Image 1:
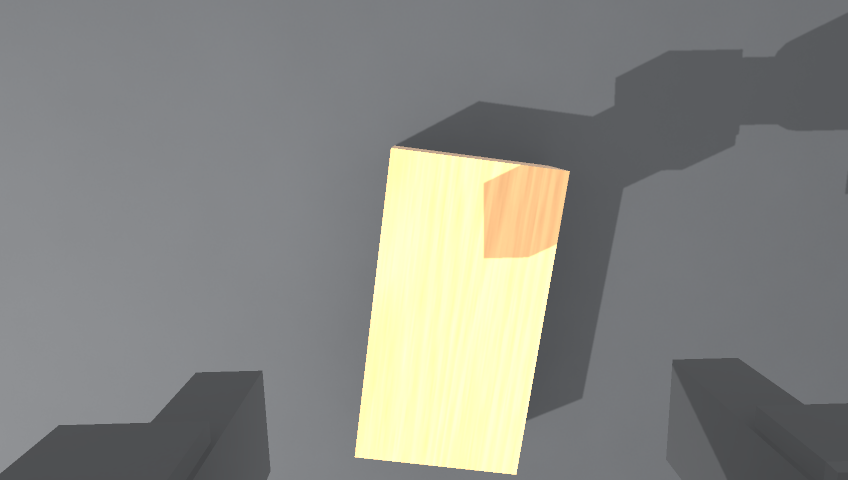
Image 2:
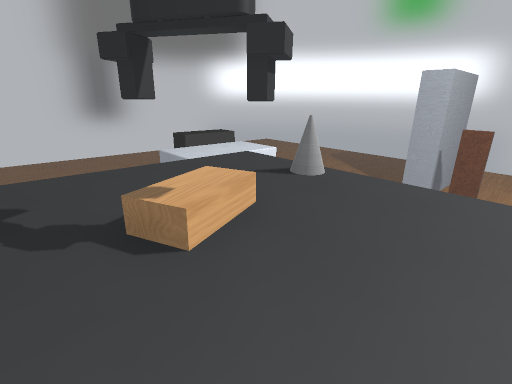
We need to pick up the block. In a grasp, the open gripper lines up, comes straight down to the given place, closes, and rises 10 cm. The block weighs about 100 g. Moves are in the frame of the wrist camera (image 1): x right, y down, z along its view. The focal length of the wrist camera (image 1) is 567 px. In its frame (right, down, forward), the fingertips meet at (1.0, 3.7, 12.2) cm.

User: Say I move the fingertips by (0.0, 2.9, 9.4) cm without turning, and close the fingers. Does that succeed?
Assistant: Yes

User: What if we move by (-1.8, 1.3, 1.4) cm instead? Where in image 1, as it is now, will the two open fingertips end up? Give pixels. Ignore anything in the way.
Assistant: (210, 457) and (568, 446)
